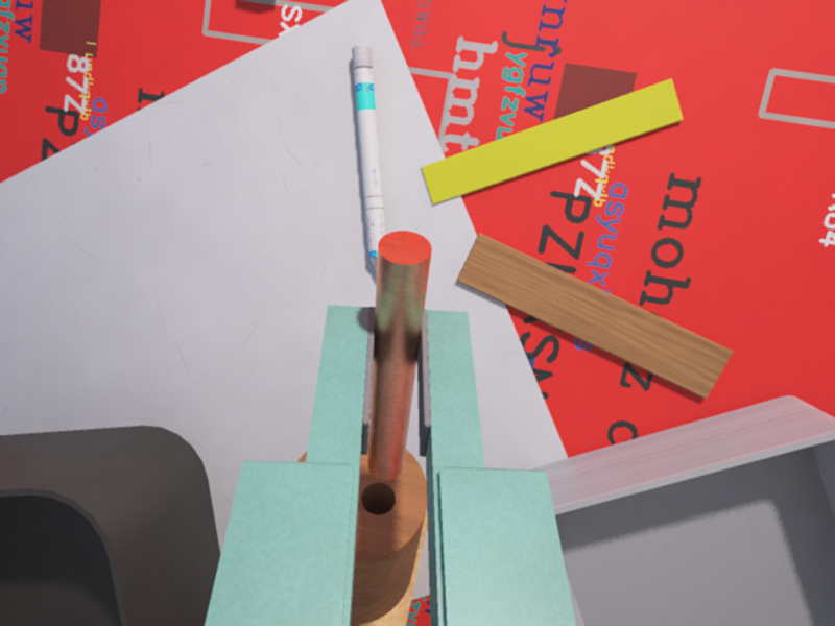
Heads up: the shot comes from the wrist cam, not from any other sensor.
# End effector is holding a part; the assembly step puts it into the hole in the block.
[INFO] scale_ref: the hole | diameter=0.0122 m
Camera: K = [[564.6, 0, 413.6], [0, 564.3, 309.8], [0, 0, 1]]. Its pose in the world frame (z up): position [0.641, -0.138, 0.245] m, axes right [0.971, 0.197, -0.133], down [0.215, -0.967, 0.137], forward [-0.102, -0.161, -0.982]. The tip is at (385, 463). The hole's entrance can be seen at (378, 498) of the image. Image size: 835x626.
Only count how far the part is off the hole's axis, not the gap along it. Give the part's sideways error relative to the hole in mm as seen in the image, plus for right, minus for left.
+1.4 mm

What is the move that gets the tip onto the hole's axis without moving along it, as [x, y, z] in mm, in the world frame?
[-1.8, 1.1, -1.6]

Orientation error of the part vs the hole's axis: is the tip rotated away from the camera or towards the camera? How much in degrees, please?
0.2° away

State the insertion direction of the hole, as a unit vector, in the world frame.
[0.00, -0.82, -0.58]

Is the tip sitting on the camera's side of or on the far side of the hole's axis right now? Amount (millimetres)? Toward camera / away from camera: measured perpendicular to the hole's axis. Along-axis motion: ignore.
2.2 mm to the camera's side

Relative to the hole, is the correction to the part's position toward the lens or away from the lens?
Away from the lens

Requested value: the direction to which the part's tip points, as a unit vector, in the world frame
[0.00, -0.81, -0.58]
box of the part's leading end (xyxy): [368, 448, 403, 480]
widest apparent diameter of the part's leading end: 36 px
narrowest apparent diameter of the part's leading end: 32 px
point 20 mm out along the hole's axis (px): (380, 469)
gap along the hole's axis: 27.4 mm
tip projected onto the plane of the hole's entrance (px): (381, 504)
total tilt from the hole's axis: 0.3°
